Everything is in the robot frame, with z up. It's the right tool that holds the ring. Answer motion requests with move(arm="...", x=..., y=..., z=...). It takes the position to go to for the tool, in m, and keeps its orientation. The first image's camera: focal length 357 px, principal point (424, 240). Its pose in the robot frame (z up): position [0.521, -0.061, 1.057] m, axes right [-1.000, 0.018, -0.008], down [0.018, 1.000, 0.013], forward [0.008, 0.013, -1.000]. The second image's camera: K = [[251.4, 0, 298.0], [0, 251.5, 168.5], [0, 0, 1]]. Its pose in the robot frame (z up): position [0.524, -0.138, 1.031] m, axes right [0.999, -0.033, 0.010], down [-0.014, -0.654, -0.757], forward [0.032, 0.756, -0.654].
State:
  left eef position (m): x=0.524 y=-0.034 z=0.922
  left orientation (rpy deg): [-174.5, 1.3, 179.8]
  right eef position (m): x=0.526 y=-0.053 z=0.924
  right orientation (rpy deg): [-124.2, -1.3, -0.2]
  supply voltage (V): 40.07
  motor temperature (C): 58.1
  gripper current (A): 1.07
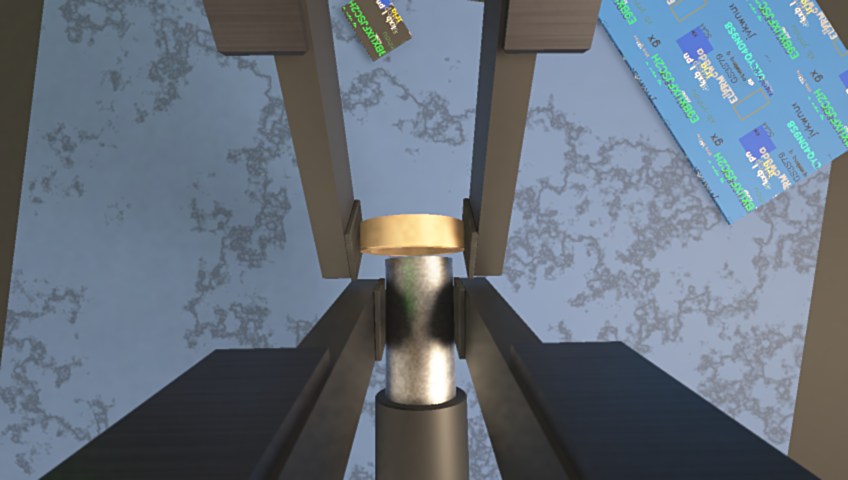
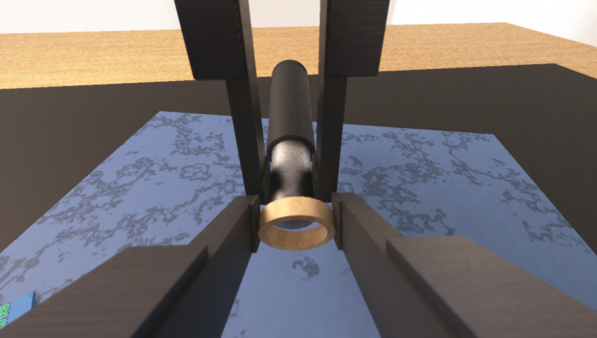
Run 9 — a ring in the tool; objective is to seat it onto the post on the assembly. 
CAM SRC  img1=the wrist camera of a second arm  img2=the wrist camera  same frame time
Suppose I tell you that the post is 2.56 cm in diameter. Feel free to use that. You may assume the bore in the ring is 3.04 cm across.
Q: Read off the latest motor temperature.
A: 58.1 C
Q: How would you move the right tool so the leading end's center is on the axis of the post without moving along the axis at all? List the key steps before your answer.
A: Now at x=0.526 y=-0.053 z=0.924
Move by x=-0.002 y=0.001 z=-0.005
x: 0.526 - 0.002 = 0.524
y: -0.053 + 0.001 = -0.052
z: 0.924 - 0.005 = 0.919
So: move(arm="right", x=0.524, y=-0.052, z=0.919)
